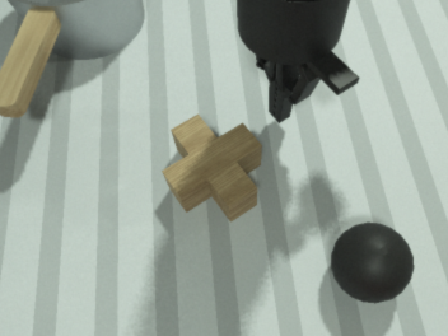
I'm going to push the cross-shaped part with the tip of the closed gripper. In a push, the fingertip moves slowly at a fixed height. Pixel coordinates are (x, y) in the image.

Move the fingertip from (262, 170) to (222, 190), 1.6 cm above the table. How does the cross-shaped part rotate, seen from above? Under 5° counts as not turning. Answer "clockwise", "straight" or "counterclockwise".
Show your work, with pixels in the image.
In the image, it goes mostly left.
The center of mass is at (214, 167).
The push's line passes below the center of mass.
Pushing left, below the center of mass, turns it clockwise.
Answer: clockwise
